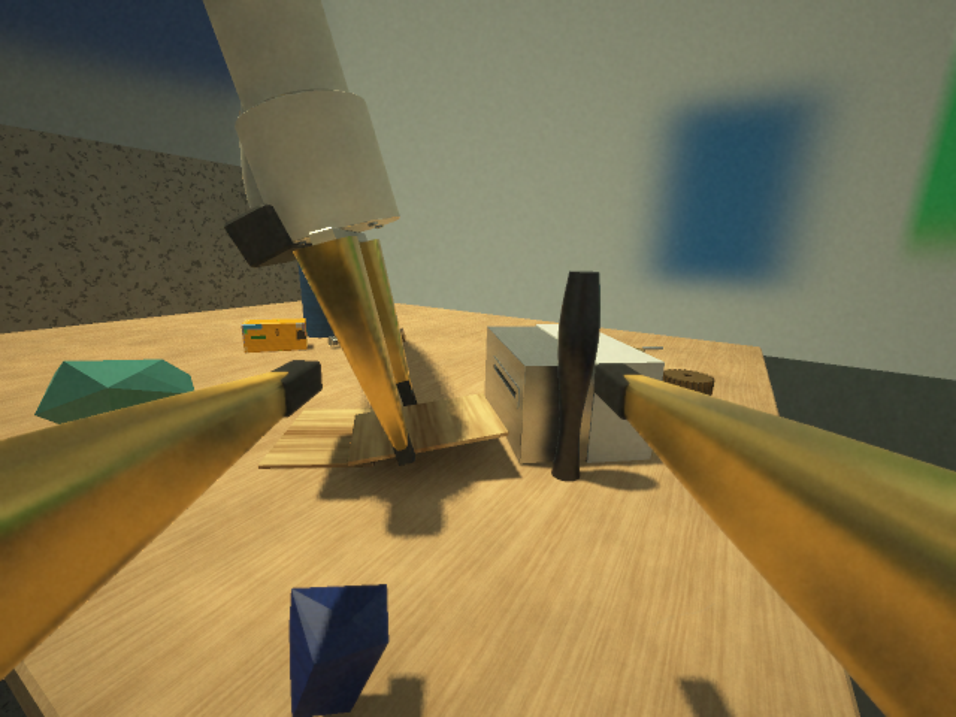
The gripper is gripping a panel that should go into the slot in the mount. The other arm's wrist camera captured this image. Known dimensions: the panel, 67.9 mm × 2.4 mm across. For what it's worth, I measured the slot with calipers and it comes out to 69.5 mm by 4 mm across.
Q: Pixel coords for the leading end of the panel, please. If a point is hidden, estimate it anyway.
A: [494, 411]
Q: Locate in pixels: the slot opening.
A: [503, 379]
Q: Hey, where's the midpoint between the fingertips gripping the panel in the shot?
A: [409, 430]
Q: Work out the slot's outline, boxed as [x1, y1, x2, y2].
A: [494, 363, 515, 398]
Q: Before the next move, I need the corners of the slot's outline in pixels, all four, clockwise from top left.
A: [494, 363], [515, 392], [515, 398], [494, 368]
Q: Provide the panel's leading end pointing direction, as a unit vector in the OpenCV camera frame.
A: [0.97, -0.15, 0.18]
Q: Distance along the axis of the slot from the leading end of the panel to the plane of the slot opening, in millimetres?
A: 11.5 mm
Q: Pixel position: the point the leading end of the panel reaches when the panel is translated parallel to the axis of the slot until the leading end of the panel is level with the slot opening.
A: [511, 411]
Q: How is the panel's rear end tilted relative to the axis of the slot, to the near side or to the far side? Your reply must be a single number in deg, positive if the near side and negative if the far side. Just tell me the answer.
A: 0
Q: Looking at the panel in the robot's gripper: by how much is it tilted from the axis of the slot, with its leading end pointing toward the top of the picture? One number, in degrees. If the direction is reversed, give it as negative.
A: 8
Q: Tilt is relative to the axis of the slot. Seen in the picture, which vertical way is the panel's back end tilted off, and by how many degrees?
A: Down, 8°
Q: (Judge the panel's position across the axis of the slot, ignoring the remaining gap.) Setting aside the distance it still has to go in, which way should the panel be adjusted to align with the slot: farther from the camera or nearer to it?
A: Farther
